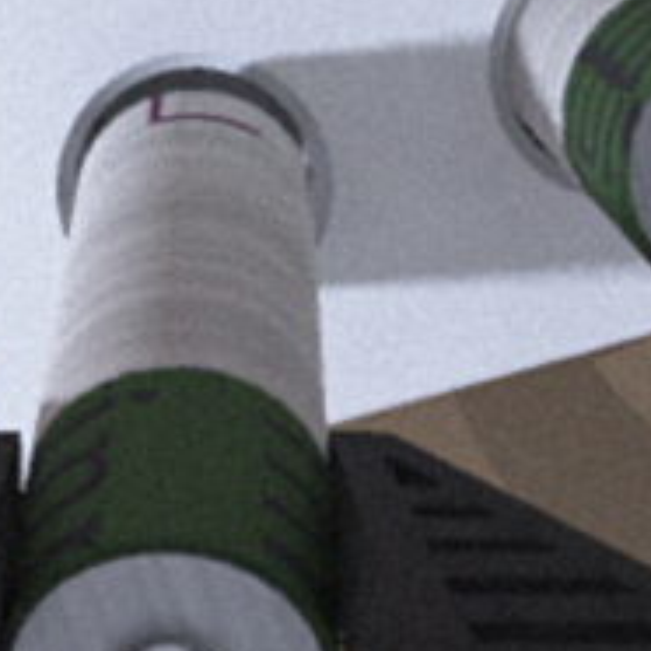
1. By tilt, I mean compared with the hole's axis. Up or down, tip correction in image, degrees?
Down 12°
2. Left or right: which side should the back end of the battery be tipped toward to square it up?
Right
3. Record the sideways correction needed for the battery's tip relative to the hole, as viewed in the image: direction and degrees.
Left, 2°
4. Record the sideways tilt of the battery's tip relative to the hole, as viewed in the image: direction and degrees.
Right, 2°
